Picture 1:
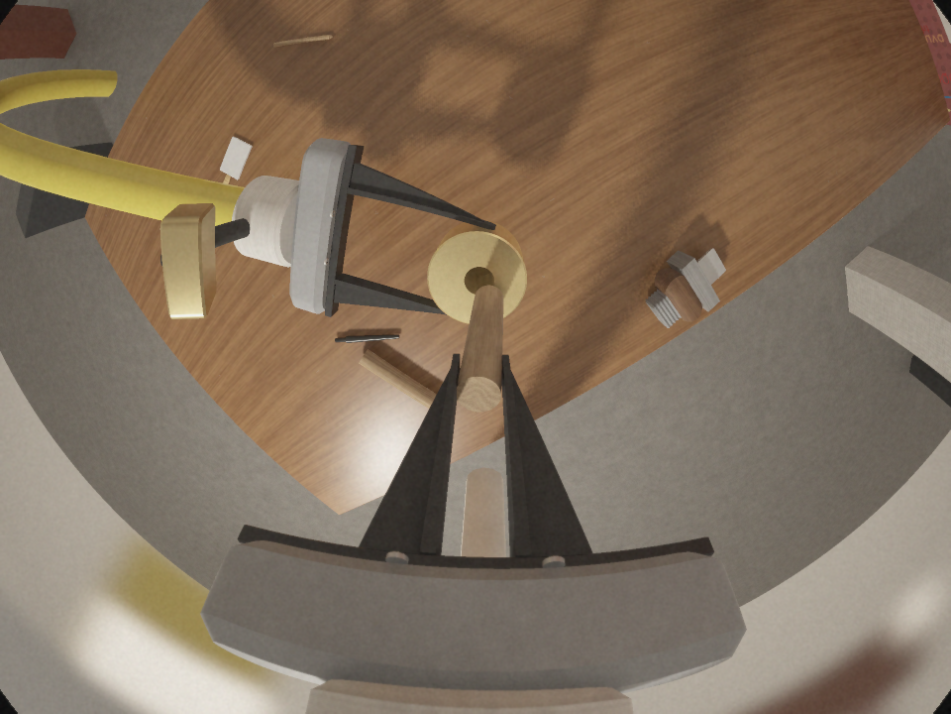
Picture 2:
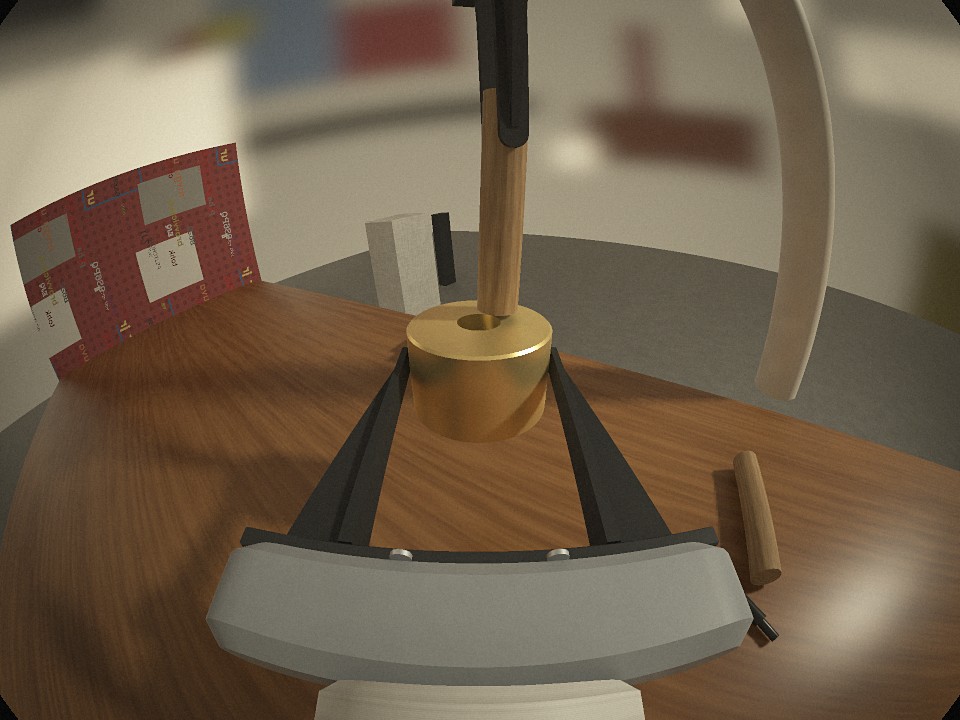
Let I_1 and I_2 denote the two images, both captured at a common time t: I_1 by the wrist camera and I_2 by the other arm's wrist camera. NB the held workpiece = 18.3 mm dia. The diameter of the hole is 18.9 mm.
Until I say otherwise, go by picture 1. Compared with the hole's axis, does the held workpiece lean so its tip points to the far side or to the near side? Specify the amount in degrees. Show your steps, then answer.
If it were straight, the held workpiece would be seen about 23° from end-on
It's seen about 24° from end-on
Its rear end leans 24 - 23 = 1° to the far side, so its tip points to the near side
=> 1 degree to the near side

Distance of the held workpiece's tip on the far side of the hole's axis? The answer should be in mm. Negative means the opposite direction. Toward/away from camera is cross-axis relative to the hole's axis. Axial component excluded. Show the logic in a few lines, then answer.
Picture 1: tip at (489, 298), hole at (479, 281)
Picture 2: tip at (497, 308), hole at (478, 321)
Let g be the gap along the axis, d the offset away from picture 1's camera, and s the offset to the right in picture 1
s ≈ 6.9 mm
In picture 1 it looks 10.2 mm out along the axis: 0.34 g + 0.94 d - 0.04 s = 10.2
In picture 2 it looks 6.2 mm out along the axis: 0.92 g + 0.08 d + 0.38 s = 6.2
Solving: g = 3.0 mm, d = 10.1 mm
=> 10.1

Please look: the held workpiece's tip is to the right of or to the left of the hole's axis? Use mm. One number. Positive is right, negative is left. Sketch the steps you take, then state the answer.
Tip at (489, 298), hole at (479, 281)
Gap along the axis ≈ 3.1 mm
Pushed straight in, it lands at (489, 296)
Its miss has a component of 11.0 px right
Scale that way ≈ 1.6 px/mm
Offset = 11.0 / 1.6 = 6.9 mm
=> 6.9

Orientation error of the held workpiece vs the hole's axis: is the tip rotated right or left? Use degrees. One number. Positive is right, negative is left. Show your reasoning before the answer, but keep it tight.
Tip at (489, 298)
50 mm back along its center line: (484, 339)
If it were straight, that would be at (487, 337)
The difference has a component of 2.5 px left
At about 2.0 px/mm, that's 2.5 / 2.0 = 1.2 mm
Its rear end leans asin(1.2 / 50) = 1° that way, so its tip points right
=> 1
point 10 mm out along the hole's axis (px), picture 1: (478, 286)
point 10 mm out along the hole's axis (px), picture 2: (478, 300)
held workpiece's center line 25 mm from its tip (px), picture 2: (499, 254)
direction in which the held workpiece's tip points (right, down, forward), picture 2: [-0.03, 0.87, 0.50]
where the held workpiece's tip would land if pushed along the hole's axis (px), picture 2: (497, 314)
